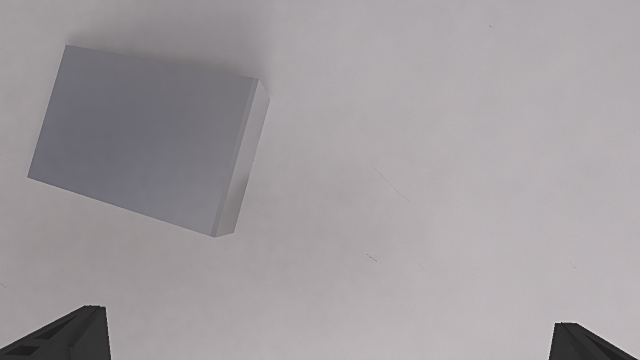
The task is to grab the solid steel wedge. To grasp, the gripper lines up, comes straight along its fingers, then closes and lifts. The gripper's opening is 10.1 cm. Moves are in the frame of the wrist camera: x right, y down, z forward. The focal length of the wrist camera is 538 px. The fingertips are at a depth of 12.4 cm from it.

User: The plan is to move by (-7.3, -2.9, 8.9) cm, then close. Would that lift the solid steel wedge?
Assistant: No.

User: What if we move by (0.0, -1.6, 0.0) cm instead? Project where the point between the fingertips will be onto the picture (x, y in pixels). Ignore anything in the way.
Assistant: (327, 274)

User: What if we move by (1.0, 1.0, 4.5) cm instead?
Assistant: (358, 334)

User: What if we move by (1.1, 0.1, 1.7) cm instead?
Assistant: (368, 330)

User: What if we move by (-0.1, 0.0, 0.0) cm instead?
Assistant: (322, 345)

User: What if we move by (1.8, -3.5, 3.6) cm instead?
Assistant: (387, 190)

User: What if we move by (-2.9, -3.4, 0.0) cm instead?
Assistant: (201, 198)

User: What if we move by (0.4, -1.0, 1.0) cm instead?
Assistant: (341, 291)

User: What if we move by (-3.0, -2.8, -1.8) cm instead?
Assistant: (175, 231)
